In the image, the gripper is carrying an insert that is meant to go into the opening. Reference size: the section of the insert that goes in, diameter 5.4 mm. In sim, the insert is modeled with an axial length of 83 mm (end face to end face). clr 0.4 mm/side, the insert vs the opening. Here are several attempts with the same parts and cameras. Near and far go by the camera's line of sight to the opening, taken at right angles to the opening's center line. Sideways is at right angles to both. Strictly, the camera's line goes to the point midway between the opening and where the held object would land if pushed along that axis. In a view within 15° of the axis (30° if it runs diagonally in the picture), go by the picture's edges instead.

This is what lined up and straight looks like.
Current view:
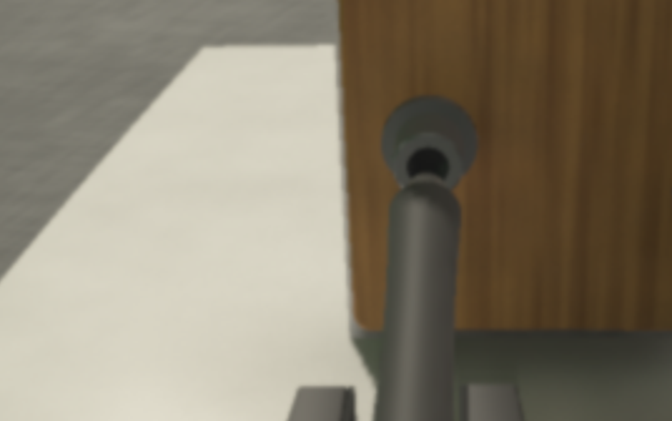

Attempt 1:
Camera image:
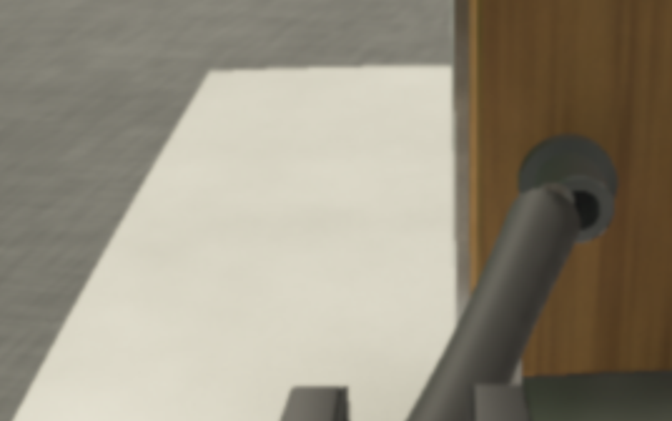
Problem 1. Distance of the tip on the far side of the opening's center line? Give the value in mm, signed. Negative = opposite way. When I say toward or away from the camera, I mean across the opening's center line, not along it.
-3
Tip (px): (554, 200)

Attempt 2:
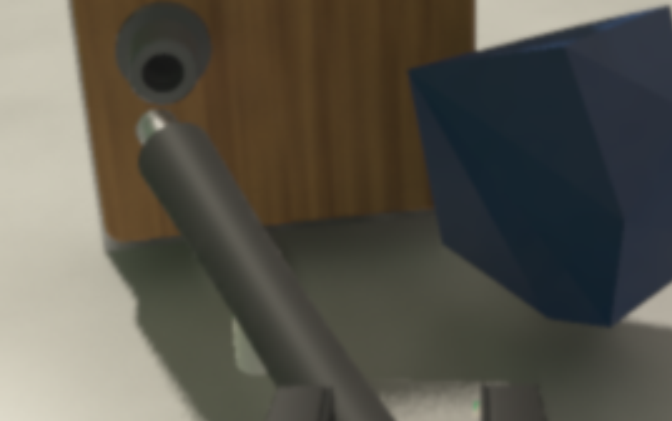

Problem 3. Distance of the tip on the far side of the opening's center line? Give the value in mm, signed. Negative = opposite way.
-1
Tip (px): (156, 126)

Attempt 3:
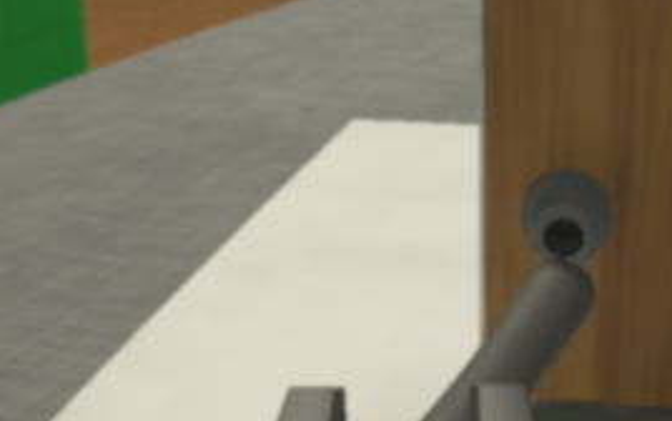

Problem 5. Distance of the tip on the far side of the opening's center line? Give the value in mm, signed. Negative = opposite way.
1
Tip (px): (571, 276)

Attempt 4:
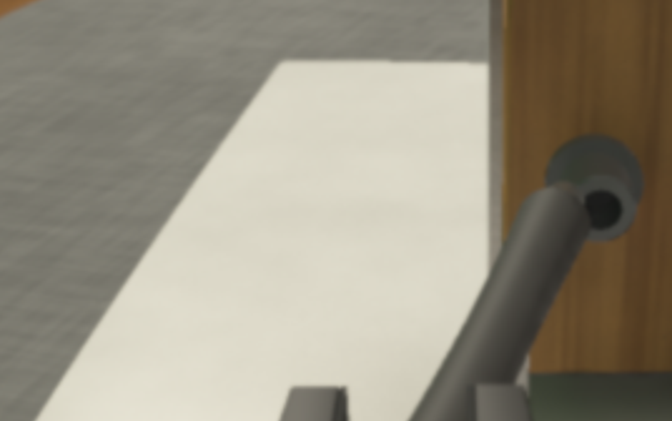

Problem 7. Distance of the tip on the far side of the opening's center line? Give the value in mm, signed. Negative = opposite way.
-4
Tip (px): (565, 199)

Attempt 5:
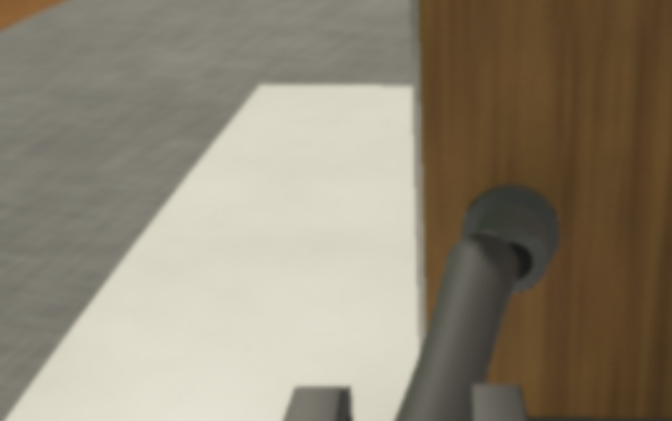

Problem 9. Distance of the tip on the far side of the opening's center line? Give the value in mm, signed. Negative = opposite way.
-2
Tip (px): (487, 248)

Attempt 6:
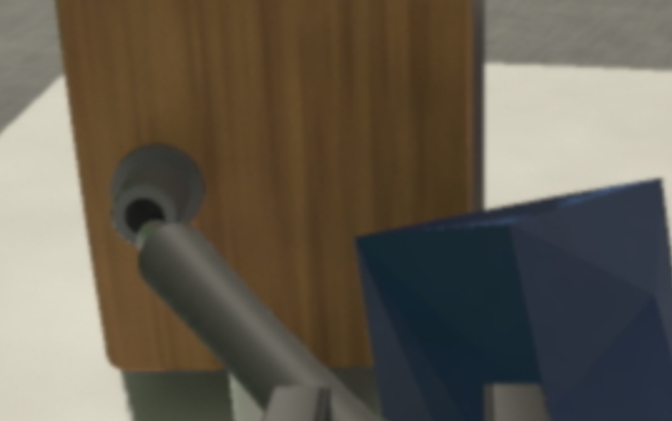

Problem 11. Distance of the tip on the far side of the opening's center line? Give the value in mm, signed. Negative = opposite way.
-5
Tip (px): (155, 238)

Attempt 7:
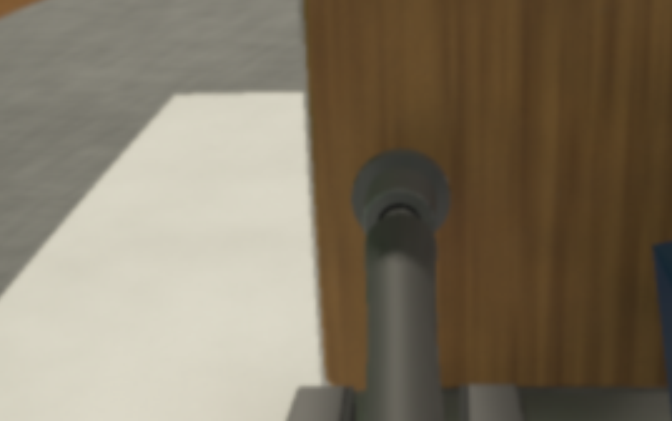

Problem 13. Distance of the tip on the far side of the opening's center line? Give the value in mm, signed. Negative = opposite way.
0
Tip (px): (400, 226)
